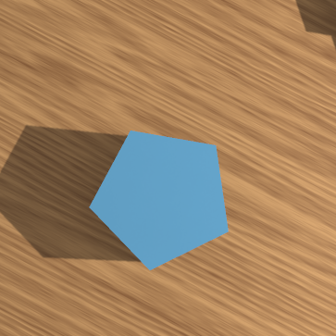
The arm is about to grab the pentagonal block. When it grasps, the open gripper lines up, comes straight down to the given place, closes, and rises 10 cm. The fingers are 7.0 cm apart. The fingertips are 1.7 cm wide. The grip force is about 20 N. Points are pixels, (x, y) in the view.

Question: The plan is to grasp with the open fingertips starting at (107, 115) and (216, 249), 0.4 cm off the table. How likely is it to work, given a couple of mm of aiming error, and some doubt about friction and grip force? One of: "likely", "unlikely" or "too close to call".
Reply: likely
